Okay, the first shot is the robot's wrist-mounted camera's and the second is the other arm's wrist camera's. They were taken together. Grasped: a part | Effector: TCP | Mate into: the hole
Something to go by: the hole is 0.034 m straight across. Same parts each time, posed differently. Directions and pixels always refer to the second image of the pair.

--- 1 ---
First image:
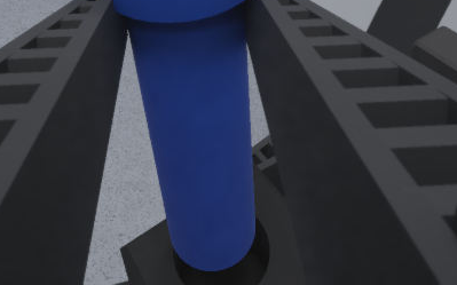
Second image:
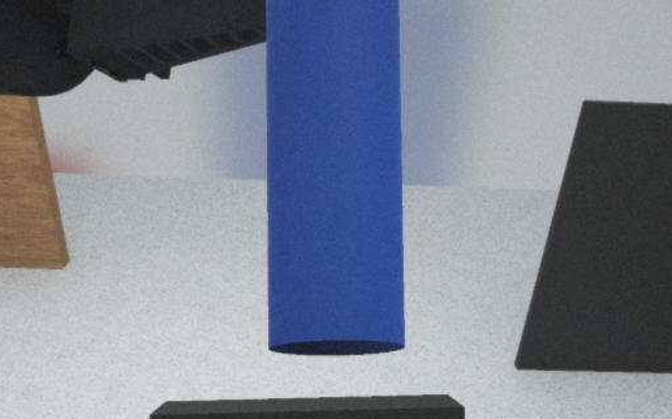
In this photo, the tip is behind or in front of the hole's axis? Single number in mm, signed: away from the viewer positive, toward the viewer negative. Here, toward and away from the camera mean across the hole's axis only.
1
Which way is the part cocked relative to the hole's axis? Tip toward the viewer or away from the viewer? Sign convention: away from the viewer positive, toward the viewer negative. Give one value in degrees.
-1
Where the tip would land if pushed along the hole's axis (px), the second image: [337, 399]

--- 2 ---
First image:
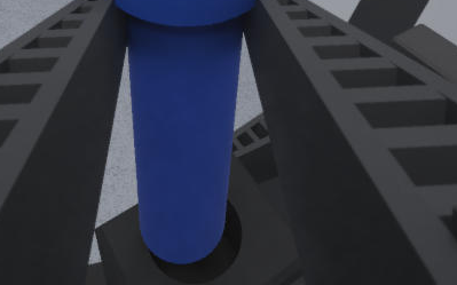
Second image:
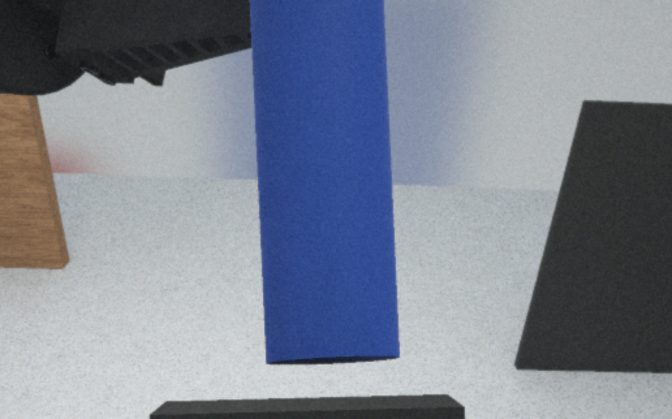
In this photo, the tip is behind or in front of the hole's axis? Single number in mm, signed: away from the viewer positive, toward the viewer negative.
4
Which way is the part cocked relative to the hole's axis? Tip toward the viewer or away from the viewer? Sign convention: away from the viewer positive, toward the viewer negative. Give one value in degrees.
2
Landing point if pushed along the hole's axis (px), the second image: [333, 400]

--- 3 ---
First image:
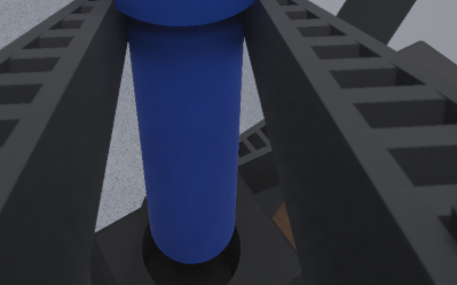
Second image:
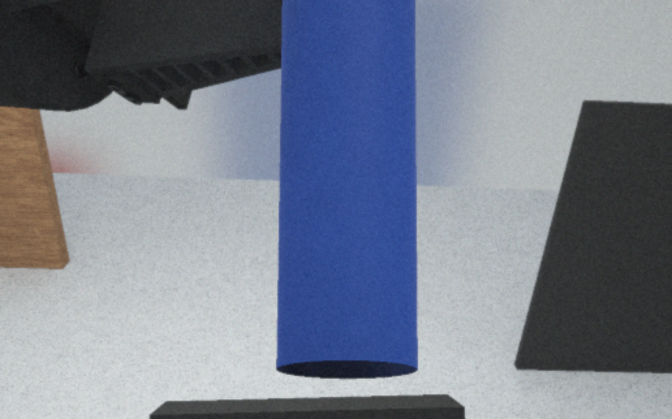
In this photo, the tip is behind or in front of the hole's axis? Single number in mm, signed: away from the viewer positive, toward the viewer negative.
-3
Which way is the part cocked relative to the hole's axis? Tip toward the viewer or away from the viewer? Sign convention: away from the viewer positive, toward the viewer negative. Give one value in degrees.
-4
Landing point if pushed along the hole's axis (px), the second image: [347, 399]

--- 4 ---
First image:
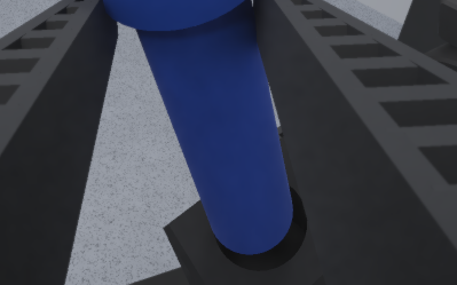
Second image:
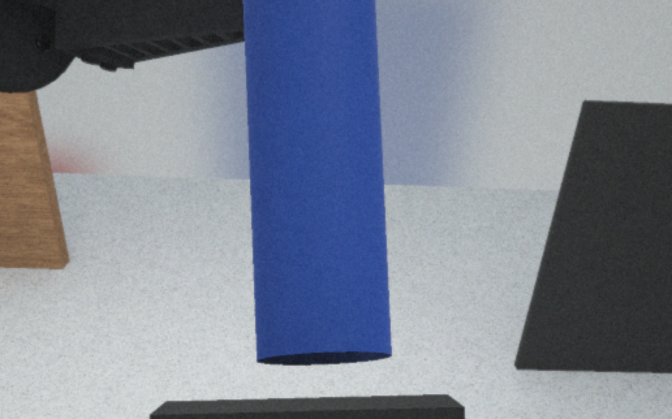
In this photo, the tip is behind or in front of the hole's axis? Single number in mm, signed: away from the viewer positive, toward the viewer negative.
2
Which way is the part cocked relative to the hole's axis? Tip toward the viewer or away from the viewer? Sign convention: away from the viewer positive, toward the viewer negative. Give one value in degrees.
0
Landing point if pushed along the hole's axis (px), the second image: [325, 400]

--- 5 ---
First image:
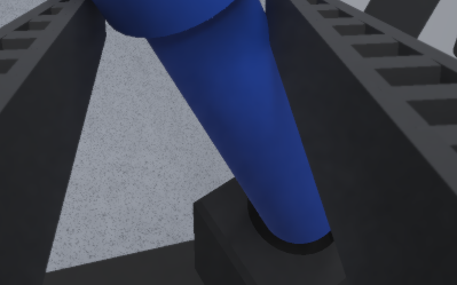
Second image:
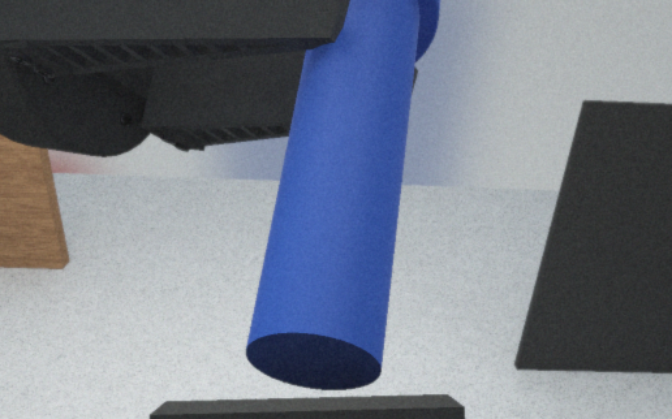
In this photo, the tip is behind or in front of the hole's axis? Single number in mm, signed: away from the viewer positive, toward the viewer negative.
0
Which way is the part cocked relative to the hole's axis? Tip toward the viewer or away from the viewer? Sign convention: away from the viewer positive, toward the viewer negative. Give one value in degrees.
-19
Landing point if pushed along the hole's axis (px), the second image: [314, 400]

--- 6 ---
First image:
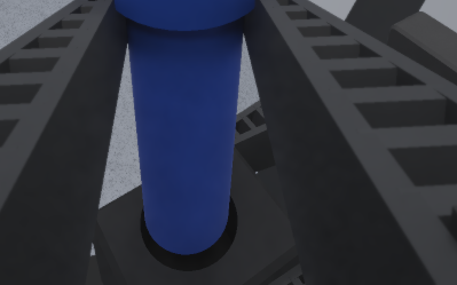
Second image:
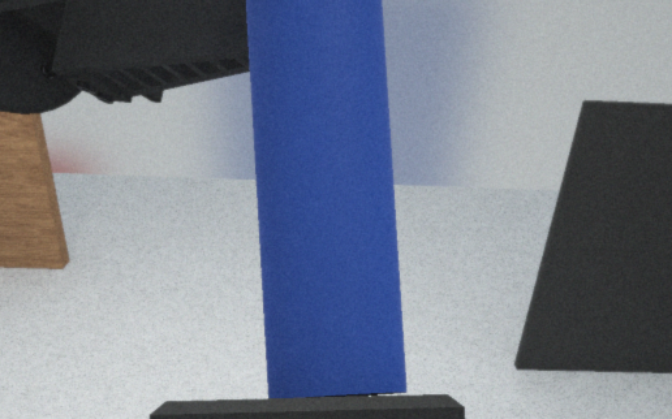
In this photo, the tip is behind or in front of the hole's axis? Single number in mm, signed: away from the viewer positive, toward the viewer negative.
-1
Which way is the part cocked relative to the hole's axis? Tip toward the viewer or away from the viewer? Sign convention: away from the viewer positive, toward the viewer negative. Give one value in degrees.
0
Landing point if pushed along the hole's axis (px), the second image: [337, 399]
